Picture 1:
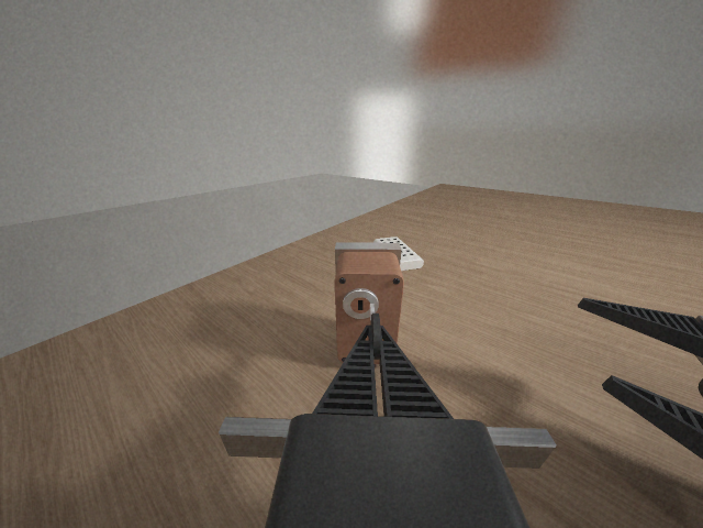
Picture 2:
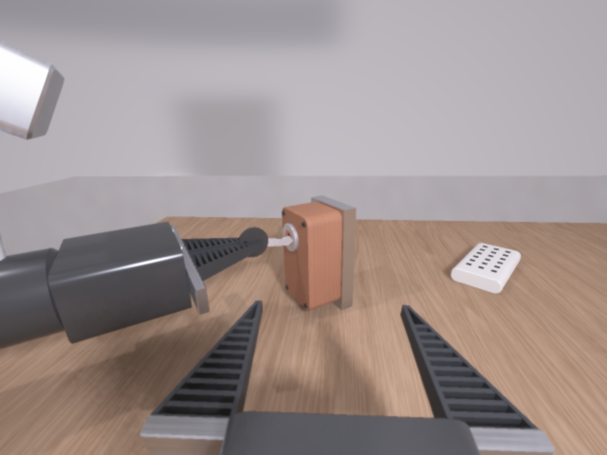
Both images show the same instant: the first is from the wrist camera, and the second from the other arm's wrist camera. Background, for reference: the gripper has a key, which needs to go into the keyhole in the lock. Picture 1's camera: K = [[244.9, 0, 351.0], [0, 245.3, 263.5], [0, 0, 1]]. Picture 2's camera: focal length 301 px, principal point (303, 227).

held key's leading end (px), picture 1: (371, 305)
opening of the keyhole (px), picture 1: (360, 305)
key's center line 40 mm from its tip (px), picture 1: (375, 342)
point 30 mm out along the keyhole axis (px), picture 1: (360, 337)
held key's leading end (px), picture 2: (291, 240)
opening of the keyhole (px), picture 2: (288, 237)
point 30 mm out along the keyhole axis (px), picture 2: (255, 245)
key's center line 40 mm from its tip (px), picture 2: (245, 242)
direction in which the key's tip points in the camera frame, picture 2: [0.85, -0.03, 0.52]
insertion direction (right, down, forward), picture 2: [0.87, -0.19, 0.46]
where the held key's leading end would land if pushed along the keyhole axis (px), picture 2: (292, 239)
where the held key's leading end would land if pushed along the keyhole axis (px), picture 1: (371, 304)
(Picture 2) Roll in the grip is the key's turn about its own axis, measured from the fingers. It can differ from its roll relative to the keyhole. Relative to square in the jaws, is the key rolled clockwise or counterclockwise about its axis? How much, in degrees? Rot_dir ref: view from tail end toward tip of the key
0.0°
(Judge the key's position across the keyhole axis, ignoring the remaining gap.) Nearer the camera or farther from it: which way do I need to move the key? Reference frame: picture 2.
Farther from it.
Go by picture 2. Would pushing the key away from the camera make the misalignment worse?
No
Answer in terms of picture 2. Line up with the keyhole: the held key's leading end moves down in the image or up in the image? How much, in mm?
up, 3 mm
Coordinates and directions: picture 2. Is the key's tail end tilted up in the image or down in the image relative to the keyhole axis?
up
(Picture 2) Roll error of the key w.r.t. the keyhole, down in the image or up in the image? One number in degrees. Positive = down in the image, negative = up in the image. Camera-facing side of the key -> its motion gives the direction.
1.0
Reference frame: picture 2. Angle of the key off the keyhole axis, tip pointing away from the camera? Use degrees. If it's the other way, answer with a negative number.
4.5
